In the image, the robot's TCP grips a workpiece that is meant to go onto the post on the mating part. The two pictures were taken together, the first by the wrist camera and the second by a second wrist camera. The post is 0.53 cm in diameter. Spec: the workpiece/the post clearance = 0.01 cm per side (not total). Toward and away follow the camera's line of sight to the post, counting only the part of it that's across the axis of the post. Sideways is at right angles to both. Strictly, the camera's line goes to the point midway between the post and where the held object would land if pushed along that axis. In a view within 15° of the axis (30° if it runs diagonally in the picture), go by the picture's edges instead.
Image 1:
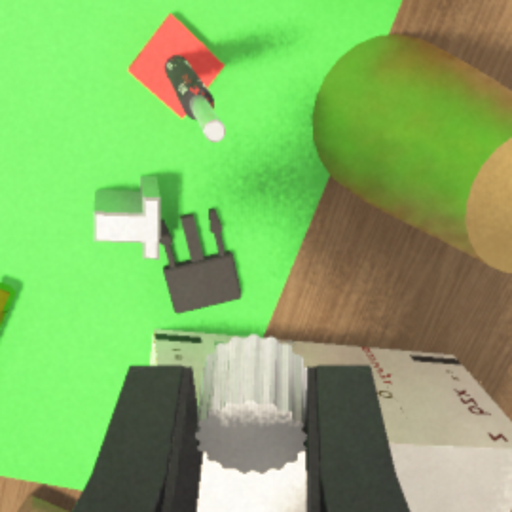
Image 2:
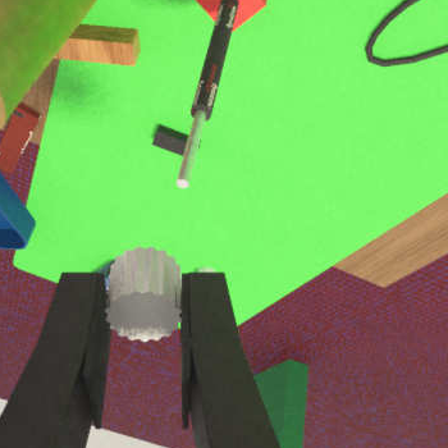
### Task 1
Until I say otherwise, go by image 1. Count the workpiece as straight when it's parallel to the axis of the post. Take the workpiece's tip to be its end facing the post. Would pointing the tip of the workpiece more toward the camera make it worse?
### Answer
Yes

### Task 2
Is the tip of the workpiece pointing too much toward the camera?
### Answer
Yes

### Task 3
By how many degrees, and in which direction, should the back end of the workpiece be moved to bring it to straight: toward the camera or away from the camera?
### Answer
11°, toward the camera

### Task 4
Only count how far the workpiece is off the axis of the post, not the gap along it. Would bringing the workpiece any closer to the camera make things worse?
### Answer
No

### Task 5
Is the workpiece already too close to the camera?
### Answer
No

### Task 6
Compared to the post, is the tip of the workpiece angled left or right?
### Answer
Right.

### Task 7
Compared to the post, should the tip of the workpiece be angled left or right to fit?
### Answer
Left.
